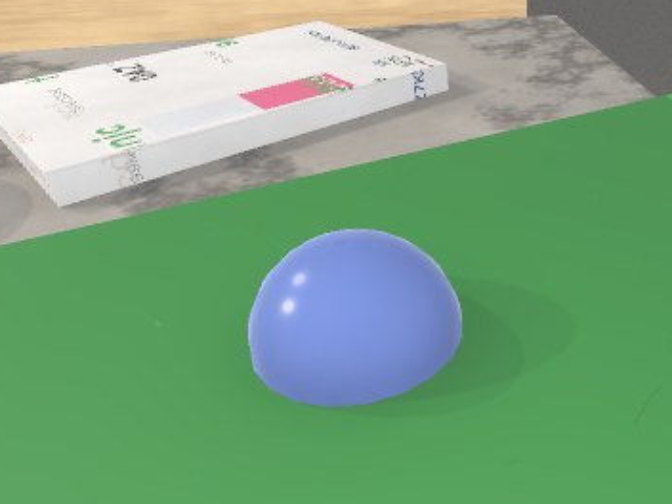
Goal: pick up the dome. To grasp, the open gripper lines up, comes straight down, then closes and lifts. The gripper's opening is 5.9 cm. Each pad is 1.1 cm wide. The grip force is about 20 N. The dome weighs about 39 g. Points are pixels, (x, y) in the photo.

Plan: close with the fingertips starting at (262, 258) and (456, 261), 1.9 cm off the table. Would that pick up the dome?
No.
